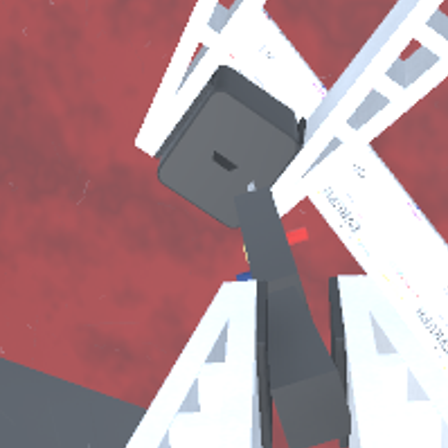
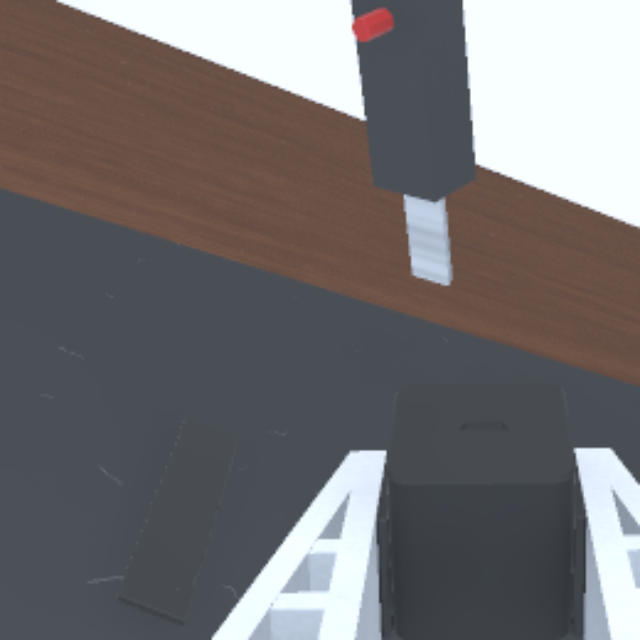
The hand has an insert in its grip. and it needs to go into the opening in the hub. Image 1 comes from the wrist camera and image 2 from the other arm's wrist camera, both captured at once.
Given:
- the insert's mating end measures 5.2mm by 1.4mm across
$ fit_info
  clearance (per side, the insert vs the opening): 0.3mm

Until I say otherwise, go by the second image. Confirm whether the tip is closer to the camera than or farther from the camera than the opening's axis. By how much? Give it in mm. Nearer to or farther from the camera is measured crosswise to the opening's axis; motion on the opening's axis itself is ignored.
3.4 mm closer
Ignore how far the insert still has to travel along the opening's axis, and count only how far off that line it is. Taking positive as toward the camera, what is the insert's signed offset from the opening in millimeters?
+3.4 mm
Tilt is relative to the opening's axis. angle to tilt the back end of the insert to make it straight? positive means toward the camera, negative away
-4°
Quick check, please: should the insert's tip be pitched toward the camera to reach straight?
Yes
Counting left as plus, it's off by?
5.3 mm
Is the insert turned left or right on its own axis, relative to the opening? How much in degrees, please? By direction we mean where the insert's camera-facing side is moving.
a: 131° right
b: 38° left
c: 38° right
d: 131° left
b
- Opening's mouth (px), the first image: (223,162)
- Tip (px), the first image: (253,194)
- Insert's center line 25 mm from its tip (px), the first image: (264,236)
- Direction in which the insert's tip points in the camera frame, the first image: [-0.12, -0.36, 0.93]
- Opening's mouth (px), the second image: (484,425)
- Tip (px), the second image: (434,278)
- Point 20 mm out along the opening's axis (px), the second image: (482,269)
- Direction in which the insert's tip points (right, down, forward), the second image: [0.07, 0.83, 0.56]
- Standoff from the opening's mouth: 20.5 mm
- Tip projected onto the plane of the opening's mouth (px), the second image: (439,440)
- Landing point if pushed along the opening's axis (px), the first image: (254,163)
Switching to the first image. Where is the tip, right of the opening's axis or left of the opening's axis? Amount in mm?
6.3 mm right
